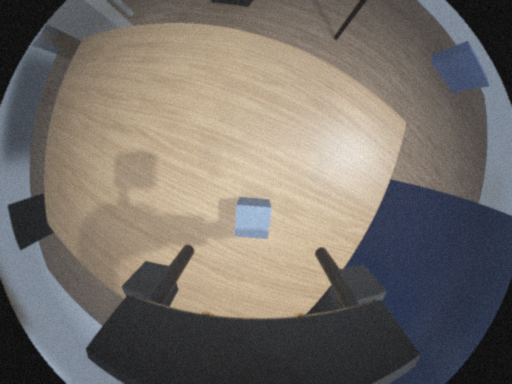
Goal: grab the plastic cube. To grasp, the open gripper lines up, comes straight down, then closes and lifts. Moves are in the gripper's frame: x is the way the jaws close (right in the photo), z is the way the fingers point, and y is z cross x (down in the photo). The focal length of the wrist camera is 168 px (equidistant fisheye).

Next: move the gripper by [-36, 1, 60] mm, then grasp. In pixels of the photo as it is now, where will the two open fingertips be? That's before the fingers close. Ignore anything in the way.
[184, 220] and [265, 224]

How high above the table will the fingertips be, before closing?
19 mm

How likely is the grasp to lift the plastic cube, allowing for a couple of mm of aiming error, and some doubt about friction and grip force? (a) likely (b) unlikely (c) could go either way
b

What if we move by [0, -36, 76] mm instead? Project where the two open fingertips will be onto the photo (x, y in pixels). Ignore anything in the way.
[215, 187] and [296, 188]

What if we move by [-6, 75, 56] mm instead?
[212, 276] and [286, 278]

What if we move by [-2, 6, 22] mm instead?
[202, 243] and [304, 245]

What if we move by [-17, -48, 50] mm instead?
[192, 179] and [287, 180]

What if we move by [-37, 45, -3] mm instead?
[165, 285] and [264, 296]

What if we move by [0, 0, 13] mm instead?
[200, 241] and [309, 243]

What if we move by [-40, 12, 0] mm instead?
[156, 255] and [262, 265]

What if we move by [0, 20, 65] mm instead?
[215, 235] and [294, 237]
